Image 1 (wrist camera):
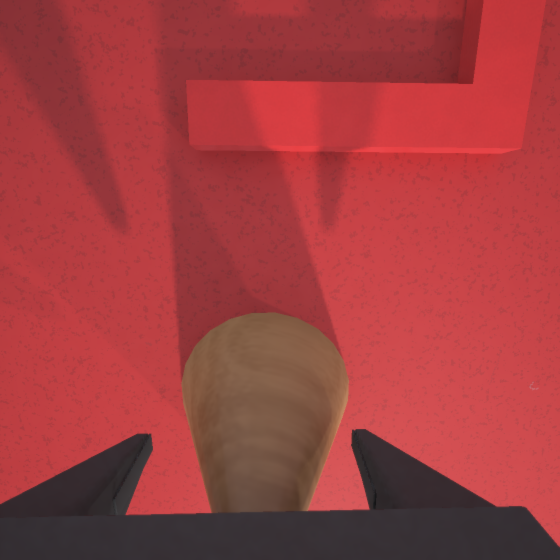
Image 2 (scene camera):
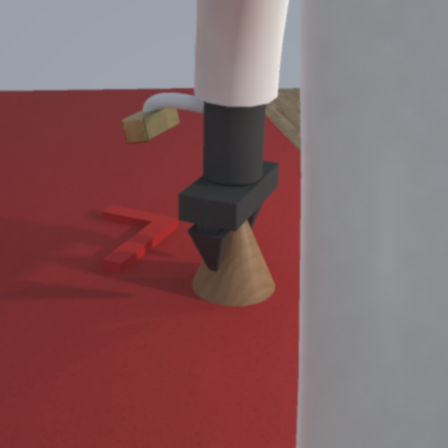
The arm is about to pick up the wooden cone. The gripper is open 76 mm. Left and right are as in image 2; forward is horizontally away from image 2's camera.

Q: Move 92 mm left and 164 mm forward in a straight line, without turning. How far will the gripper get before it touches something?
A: All the way
